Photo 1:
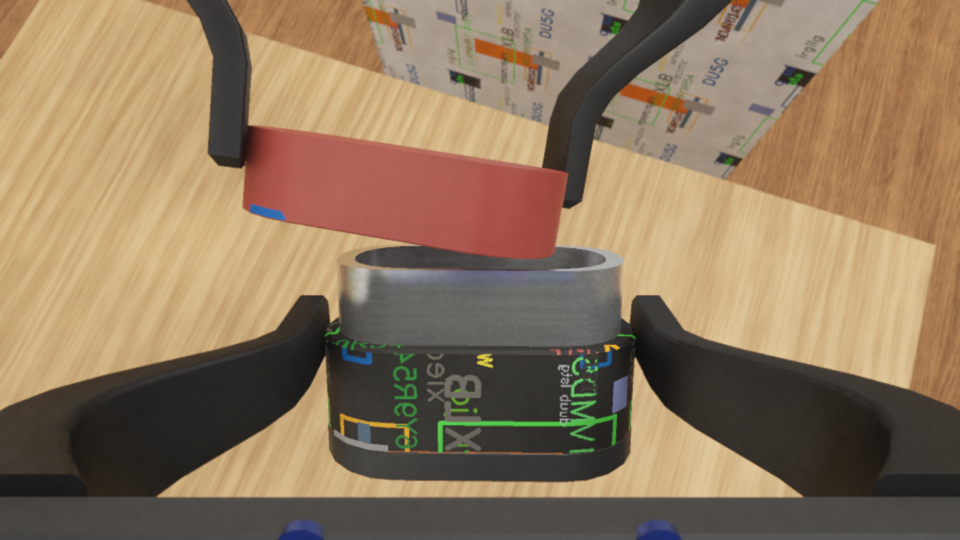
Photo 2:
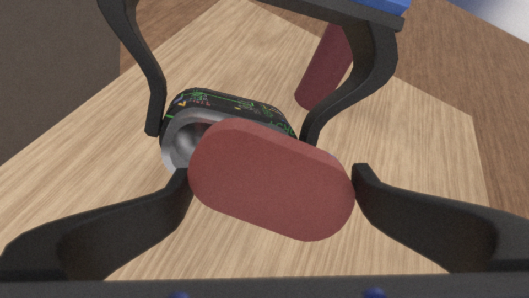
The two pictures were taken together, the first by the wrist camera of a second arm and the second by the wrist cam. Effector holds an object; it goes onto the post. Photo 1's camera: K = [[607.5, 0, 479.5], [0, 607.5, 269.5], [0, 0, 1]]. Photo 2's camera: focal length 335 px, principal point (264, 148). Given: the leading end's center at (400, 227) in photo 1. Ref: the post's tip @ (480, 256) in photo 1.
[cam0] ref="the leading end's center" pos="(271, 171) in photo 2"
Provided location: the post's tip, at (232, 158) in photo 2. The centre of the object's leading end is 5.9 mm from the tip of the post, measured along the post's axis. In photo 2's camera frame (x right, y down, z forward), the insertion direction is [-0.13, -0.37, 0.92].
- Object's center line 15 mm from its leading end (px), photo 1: (409, 153)
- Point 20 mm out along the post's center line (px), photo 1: (480, 157)
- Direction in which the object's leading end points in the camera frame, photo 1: [-0.15, 0.97, 0.20]
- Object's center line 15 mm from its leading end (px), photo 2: (272, 187)
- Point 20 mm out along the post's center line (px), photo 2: (235, 180)
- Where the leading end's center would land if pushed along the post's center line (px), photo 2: (269, 165)
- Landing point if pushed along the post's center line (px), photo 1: (401, 256)
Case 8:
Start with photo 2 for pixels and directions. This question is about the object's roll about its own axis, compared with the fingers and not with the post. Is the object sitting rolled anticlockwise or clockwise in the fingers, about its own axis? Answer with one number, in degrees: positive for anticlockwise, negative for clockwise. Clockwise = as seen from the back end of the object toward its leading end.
-24.6
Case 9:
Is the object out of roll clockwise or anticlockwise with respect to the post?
Clockwise
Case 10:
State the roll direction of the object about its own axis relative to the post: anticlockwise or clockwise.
Clockwise
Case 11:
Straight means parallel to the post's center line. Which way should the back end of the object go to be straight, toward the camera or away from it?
Away from the camera, by 3.6°.
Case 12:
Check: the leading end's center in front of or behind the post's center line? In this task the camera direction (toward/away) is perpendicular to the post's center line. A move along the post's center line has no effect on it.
Behind
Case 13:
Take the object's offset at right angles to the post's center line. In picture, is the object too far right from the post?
Yes
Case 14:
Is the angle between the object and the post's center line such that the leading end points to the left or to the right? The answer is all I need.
Right
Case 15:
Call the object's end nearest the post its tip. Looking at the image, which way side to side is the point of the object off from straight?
Right
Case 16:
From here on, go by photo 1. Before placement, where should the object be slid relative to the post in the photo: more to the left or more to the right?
It should be slid more to the right.
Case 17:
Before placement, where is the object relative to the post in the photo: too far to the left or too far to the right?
It's too far to the left.
